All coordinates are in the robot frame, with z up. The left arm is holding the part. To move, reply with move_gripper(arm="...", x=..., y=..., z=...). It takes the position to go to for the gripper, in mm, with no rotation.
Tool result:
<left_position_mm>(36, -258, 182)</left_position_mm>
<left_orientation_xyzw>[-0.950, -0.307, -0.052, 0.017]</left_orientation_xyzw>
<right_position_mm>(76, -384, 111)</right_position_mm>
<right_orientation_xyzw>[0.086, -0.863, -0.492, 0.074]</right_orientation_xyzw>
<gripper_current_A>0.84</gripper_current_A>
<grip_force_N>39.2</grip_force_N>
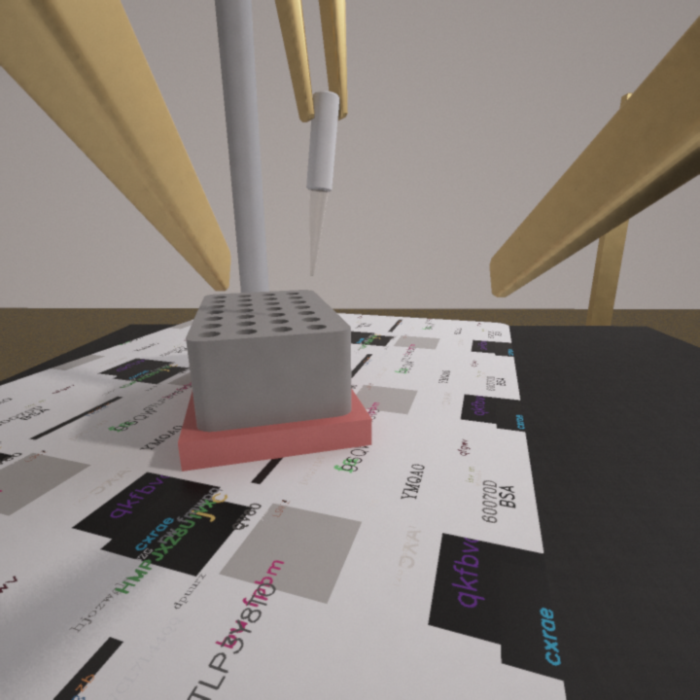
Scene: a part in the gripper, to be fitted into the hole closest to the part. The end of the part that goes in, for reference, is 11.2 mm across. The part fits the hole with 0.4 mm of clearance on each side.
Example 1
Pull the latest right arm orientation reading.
[0.086, -0.863, -0.492, 0.074]
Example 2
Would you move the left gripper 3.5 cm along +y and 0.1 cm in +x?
move_gripper(arm="left", x=37, y=-223, z=182)
